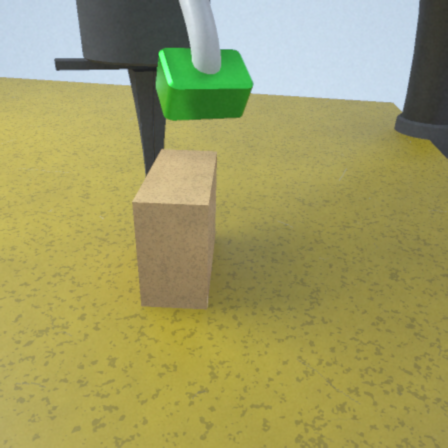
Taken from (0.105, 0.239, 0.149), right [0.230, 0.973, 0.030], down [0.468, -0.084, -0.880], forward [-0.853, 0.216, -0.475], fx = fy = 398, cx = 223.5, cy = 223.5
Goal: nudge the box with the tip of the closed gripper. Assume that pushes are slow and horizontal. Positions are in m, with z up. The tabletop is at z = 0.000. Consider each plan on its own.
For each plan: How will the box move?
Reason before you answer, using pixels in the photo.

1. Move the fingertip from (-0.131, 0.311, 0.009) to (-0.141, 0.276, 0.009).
Center of mass: (182, 222)
Path: (239, 233) to (188, 231)
Looking along the push, its line passes 0.030 m right of the center of mass.
Pushing on the right turns it counterclockwise.
Answer: It slides, and turns counterclockwise by about 30° (seen from above).

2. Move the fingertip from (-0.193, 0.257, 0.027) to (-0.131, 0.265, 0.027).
Center of mass: (182, 222)
Path: (155, 182) to (174, 216)
The line of the push goes through the center of mass.
That leaves almost no lever to turn it.
Answer: It slides along with almost no turn.

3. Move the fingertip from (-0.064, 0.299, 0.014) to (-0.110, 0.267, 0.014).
Center of mass: (182, 222)
Path: (251, 286) to (182, 248)
Looking along the push, its line passes 0.001 m left of the center of mass.
The fingertip meets that side 40° from head-on, so it slides along it, and the force ends up left of the center of mass.
That turns it clockwise.
Answer: It slides, and turns clockwise by about 25° (seen from above).

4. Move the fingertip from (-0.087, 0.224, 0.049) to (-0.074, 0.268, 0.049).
Center of mass: (182, 222)
Path: (104, 224) to (192, 228)
Looking along the push, its line passes 0.036 m right of the center of mass.
Pushing on the right turns it counterclockwise.
Answer: It slides, and turns counterclockwise by about 35° (seen from above).
